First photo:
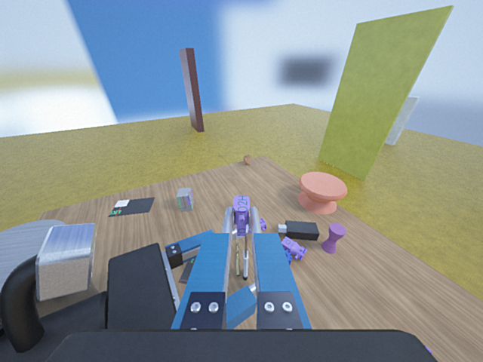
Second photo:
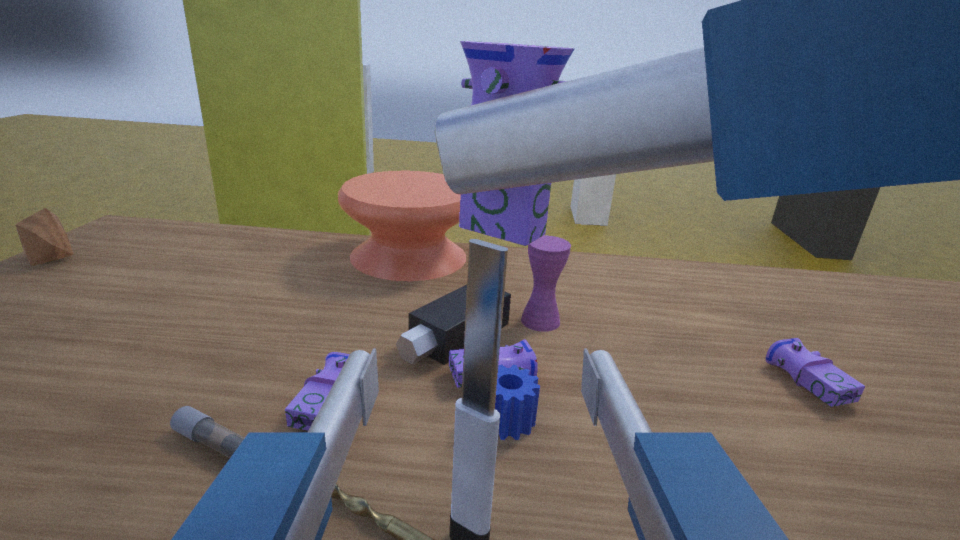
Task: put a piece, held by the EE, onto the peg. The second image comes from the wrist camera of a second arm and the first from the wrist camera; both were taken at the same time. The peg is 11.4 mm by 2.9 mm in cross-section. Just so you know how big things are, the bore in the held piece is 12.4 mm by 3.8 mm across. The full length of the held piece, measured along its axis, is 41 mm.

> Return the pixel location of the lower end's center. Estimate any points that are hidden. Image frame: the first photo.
(241, 229)
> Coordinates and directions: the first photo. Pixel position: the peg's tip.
(246, 228)
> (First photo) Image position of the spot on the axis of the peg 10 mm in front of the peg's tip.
(246, 223)
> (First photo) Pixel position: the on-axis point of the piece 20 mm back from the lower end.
(241, 217)
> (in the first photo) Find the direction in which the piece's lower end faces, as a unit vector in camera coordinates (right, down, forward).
[0.00, 0.82, 0.57]
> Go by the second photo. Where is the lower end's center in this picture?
(501, 231)
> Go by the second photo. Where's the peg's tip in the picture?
(488, 244)
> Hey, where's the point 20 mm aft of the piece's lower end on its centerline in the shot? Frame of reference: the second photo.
(508, 147)
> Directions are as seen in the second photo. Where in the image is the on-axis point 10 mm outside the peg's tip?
(490, 208)
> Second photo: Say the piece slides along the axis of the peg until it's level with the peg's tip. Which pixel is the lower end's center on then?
(499, 259)
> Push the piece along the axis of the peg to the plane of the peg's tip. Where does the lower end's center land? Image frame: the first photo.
(241, 233)
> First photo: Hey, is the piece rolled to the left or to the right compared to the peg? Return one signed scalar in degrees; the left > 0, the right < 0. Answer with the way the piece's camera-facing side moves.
1
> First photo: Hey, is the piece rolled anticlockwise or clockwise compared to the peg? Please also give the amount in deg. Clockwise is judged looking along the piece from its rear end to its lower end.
1° clockwise
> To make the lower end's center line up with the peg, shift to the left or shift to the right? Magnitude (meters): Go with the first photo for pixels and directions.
0.0058 m right
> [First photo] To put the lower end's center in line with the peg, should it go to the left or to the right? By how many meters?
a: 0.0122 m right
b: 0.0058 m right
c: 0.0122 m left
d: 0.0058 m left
b
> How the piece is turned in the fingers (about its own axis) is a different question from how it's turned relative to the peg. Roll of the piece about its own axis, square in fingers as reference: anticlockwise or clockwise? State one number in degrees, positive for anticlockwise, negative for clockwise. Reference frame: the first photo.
0
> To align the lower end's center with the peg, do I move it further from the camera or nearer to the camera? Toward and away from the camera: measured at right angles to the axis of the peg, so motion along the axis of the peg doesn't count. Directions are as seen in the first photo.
Further
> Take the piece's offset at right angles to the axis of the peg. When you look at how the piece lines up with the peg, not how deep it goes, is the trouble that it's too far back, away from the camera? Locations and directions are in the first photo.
No
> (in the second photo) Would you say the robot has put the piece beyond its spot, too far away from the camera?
No
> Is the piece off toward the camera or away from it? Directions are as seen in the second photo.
toward
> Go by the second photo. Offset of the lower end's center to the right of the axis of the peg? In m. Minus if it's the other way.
0.0032
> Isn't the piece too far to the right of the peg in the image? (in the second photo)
Yes
